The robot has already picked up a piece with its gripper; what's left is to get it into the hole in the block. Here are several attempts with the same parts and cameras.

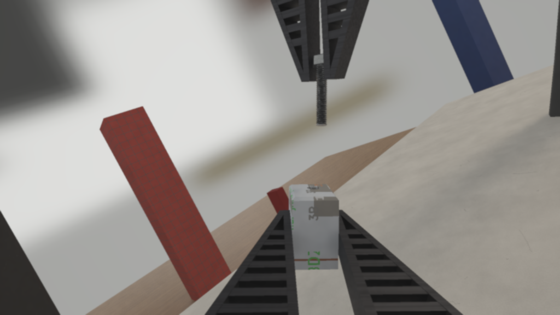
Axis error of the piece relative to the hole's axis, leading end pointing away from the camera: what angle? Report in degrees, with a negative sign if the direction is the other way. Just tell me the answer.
-11
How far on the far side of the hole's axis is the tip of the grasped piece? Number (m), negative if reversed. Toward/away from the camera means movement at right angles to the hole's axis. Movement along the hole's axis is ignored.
-0.002
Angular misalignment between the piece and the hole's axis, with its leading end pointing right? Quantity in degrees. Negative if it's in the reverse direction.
0
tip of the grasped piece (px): (321, 125)
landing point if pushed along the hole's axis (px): (320, 189)

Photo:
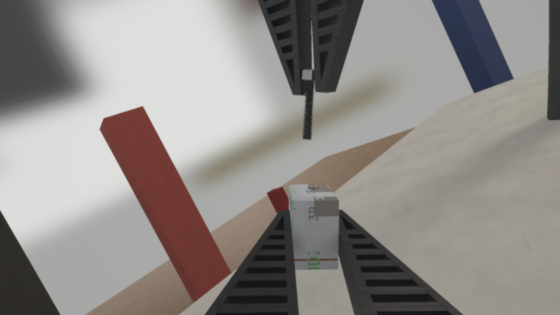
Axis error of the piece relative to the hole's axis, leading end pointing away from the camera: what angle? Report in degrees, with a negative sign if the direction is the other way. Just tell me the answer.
3
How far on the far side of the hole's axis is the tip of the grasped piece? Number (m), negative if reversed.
0.002
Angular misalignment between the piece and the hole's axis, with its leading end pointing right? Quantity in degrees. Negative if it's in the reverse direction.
-3
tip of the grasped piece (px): (306, 139)
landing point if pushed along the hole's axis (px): (306, 186)

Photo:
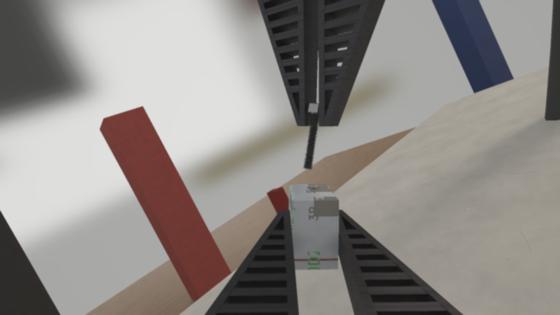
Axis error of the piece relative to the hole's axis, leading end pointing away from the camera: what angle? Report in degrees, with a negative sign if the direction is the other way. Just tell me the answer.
-5
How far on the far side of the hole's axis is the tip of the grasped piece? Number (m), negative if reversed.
0.005
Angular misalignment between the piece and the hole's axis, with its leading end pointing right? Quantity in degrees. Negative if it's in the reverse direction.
-8
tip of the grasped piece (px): (307, 169)
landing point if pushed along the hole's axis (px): (307, 185)

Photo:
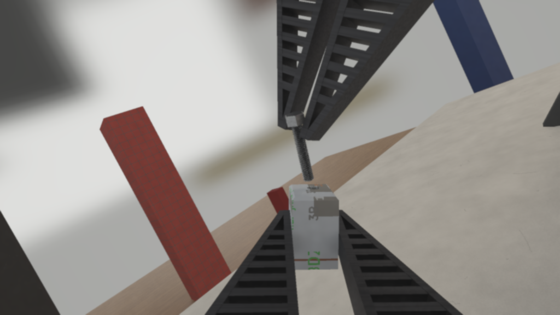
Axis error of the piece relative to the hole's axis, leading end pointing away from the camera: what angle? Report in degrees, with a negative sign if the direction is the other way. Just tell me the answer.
15
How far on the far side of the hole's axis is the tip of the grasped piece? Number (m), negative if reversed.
-0.003
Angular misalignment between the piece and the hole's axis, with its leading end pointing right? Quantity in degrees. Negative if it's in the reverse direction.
11
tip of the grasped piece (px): (308, 179)
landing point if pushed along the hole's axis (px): (308, 189)
